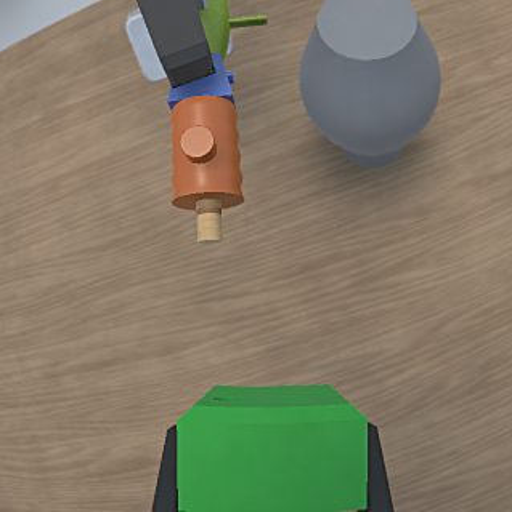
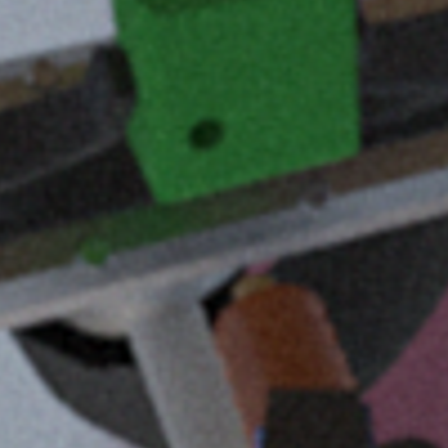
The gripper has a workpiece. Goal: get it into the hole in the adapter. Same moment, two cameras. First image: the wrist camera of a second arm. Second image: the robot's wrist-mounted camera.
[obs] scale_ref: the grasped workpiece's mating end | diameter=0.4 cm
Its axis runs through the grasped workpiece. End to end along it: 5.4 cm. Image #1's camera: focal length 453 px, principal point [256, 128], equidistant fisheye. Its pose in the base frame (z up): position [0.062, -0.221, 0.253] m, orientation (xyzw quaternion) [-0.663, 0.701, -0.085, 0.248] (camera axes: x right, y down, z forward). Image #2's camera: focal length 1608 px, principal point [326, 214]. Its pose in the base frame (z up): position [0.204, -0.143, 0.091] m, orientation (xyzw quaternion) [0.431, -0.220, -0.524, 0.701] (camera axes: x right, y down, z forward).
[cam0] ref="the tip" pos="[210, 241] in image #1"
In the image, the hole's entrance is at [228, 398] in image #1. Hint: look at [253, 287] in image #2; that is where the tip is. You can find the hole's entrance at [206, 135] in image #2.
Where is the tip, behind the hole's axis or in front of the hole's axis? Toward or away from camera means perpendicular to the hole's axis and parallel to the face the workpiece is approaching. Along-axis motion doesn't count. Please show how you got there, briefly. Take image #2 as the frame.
Image #2: tip at [253, 287], hole at [206, 135]
Image #1: tip at [210, 241], hole at [228, 398]
Let g be the gap along the axis, d the offset away from image #2's camera, and s the offset to the right in image #2
s ≈ -3.3 mm
In image #2 it looks 16.2 mm out along the axis: 0.61 g + 0.79 d + 0.01 s = 16.2
In image #1 it looks 24.3 mm out along the axis: 0.99 g - 0.15 d + 0.03 s = 24.3
Solving: g = 24.9 mm, d = 1.4 mm
Answer: Behind

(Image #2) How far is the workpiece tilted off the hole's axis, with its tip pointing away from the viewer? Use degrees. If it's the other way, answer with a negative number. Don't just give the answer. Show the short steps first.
If it were straight, the workpiece would be seen about 43° from end-on
It's seen about 44° from end-on
Its tail end leans 44 - 43 = 1° away from the viewer, so its tip points toward the viewer
Answer: -1

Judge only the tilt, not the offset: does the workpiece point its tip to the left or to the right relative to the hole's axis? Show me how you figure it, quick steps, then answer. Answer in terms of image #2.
Tip at [253, 287]
10 mm back along its center line: [278, 353]
If it were straight, that would be at [285, 348]
The difference has a component of 8.6 px to the left
At about 10.1 px/mm, that's 8.6 / 10.1 = 0.9 mm
Its tail end leans asin(0.9 / 10) = 5° that way, so its tip points to the right
Answer: Right

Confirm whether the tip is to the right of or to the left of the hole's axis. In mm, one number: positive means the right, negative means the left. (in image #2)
-3.3
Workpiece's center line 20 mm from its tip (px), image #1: [204, 125]
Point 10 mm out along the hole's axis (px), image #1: [228, 336]
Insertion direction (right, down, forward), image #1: [0.01, 0.90, -0.43]
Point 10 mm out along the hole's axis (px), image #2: [233, 183]
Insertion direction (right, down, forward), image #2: [-0.35, -0.57, 0.74]
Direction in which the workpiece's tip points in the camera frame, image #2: [-0.28, -0.62, 0.74]
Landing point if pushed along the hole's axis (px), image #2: [185, 156]
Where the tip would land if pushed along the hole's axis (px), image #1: [208, 400]
